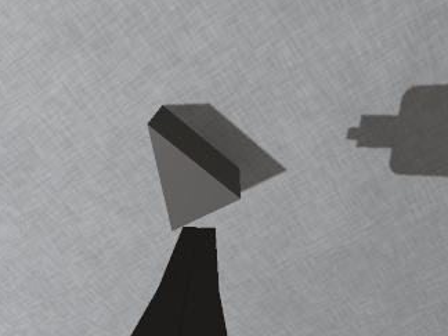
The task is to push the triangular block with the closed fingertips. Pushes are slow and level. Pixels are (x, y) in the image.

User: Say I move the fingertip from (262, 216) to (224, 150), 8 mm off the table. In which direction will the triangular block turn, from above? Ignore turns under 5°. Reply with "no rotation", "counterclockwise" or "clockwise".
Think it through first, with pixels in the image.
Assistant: In the image, it goes mostly up.
The center of mass is at (191, 171). Projected to the push's height, it's at (193, 162).
The push's line passes right of the center of mass.
Pushing up, right of the center of mass, turns it counterclockwise.
Answer: counterclockwise
